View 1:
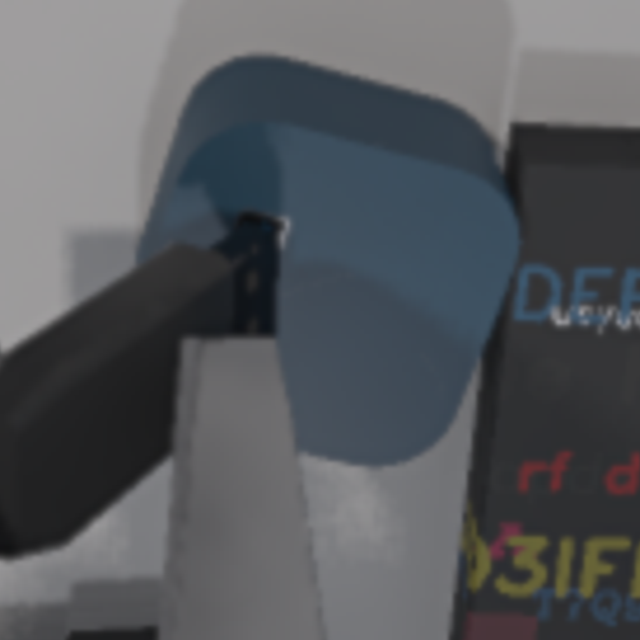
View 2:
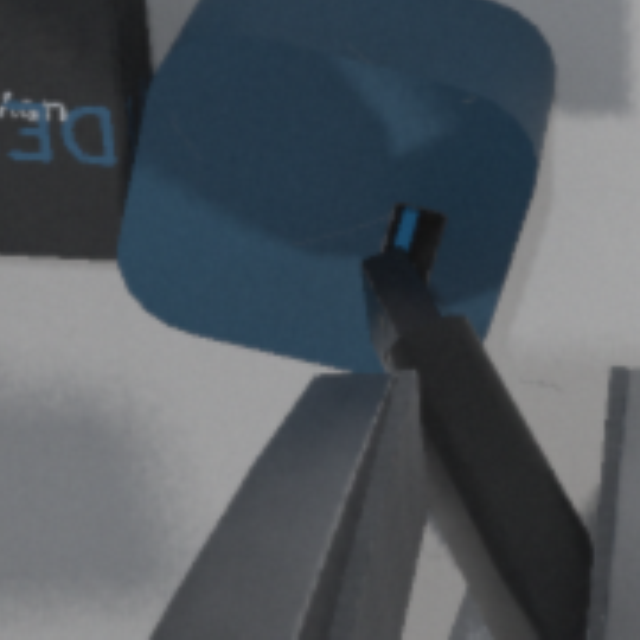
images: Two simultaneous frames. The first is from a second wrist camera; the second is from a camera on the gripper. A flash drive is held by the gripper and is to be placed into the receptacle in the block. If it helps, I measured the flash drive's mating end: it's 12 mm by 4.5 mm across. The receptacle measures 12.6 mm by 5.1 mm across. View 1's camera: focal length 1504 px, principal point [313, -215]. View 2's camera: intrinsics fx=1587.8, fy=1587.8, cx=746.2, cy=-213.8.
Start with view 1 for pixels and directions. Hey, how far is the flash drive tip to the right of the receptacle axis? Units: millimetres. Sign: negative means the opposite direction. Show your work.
Tip at [262, 279], receptacle at [248, 264]
Gap along the axis ≈ 4.3 mm
Pushed straight in, it lands at [261, 256]
Its miss has a component of 13.5 px to the right
Scale that way ≈ 9.07 px/mm
Offset = 13.5 / 9.07 = 1.5 mm
Answer: 1.5
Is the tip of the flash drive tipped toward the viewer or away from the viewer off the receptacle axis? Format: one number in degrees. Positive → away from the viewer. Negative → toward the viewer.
9
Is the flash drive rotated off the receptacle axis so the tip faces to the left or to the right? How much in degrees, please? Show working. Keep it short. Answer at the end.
Tip at [262, 279]
30 mm back along its center line: [90, 407]
If it were straight, that would be at [267, 477]
The difference has a component of 177.1 px to the left
At about 11.23 px/mm, that's 177.1 / 11.23 = 15.8 mm
Its rear end leans asin(15.8 / 30) = 32° that way, so its tip points to the right
Answer: right, 32 degrees
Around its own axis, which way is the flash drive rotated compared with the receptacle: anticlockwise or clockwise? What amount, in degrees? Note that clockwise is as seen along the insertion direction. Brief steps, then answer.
Across its tip, its midline runs from [260, 332] to [263, 225]
Matched to the receptacle, that would run from [246, 325] to [278, 232]
So it's rolled about 18° anticlockwise
Answer: anticlockwise, 18 degrees
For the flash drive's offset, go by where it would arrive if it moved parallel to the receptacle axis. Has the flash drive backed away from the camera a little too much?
No
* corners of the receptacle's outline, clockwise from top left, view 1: [242, 209], [287, 221], [253, 317], [209, 307]
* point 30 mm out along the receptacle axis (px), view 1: [250, 453]
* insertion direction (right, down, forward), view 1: [-0.05, -0.27, 0.96]
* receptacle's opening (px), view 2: [407, 255]
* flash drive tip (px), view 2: [385, 291]
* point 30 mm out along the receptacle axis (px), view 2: [339, 492]
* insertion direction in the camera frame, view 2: [0.00, -0.41, 0.91]
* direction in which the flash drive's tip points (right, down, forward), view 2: [-0.52, -0.47, 0.71]
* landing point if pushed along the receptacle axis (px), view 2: [394, 263]
